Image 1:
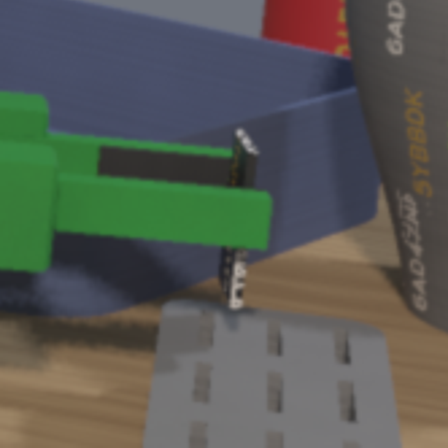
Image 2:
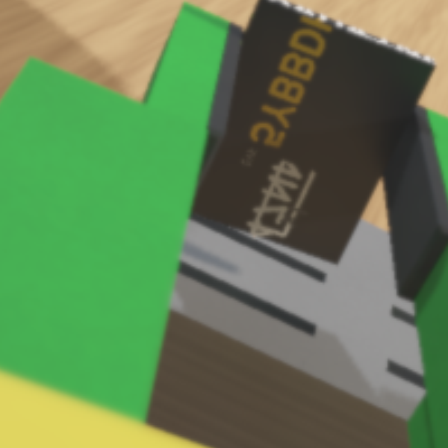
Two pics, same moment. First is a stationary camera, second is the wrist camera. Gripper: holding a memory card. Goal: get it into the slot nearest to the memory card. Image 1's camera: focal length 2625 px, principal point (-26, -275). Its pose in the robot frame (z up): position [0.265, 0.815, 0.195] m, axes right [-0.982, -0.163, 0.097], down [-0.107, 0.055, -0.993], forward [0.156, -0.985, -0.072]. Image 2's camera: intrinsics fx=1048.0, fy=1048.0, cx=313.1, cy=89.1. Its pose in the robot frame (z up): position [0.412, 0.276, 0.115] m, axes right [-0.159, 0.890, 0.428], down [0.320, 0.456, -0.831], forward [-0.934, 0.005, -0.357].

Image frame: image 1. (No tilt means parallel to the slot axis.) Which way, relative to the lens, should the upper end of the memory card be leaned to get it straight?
Toward the lens
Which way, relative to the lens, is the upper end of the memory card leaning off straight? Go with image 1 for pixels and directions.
Away from the lens
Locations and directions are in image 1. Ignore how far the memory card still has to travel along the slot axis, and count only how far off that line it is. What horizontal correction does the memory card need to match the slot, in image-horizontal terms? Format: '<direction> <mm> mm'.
left 4 mm
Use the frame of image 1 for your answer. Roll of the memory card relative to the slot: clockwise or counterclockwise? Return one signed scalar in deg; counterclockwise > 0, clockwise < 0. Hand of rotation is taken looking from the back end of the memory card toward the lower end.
7
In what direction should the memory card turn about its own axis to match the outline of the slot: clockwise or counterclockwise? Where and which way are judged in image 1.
clockwise
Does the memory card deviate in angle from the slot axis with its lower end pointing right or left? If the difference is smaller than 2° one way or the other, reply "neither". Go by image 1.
neither
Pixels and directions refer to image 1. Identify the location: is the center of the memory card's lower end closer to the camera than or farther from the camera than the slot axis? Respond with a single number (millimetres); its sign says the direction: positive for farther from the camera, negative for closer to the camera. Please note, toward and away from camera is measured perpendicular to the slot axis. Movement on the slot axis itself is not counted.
1
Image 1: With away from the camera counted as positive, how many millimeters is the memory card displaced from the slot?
1 mm
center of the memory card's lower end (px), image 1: (228, 294)
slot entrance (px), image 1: (206, 328)
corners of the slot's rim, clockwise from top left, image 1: (200, 310), (215, 312), (212, 347), (197, 345)
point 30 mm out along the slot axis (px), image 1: (221, 186)
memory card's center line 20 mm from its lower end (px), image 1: (239, 198)
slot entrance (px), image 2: (233, 291)
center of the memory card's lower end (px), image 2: (256, 233)
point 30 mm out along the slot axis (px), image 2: (329, 109)
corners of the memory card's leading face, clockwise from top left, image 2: (173, 199), (336, 258), (337, 266), (172, 207)
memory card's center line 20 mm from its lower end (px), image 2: (312, 108)
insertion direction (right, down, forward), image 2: [-0.43, 0.83, 0.36]
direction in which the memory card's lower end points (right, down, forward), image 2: [-0.39, 0.85, 0.35]
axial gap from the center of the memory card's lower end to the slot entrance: 8 mm
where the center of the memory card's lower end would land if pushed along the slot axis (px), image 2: (233, 275)
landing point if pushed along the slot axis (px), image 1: (225, 329)
